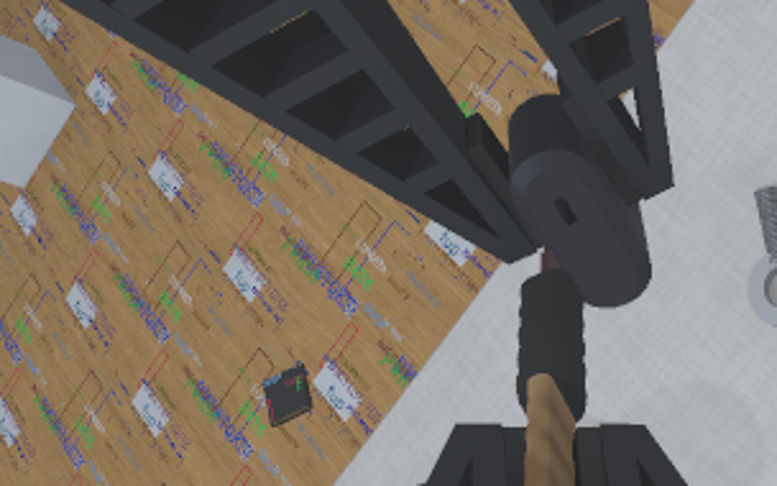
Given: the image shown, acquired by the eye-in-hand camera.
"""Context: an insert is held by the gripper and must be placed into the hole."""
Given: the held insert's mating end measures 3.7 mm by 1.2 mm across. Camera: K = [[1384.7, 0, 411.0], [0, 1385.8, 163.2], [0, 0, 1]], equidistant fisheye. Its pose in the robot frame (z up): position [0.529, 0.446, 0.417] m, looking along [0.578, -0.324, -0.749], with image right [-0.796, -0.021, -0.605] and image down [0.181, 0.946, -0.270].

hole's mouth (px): (565, 211)
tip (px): (552, 263)
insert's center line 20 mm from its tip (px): (551, 352)
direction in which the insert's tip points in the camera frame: [0.09, -0.39, 0.91]
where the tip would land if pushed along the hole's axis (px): (548, 221)
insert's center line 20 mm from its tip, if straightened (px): (561, 372)
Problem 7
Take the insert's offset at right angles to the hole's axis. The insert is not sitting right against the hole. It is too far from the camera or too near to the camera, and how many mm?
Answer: Too far from the camera, by 1.2 mm.
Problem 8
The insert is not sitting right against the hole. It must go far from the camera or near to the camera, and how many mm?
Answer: Near to the camera, by 1.2 mm.
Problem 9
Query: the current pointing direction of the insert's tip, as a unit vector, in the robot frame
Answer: [0.38, -0.67, -0.63]
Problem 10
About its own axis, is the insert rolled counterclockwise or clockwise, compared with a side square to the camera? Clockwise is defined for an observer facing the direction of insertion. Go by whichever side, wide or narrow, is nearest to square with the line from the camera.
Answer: counterclockwise
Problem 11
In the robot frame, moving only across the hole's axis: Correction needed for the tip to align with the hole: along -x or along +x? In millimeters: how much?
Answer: 2.3 mm -x
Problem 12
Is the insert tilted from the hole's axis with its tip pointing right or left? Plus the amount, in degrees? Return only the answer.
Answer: 2.2 degrees right
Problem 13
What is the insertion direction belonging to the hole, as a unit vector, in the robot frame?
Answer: [0.38, -0.76, -0.53]
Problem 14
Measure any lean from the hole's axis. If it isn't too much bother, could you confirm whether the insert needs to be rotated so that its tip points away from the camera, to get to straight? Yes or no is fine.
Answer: No
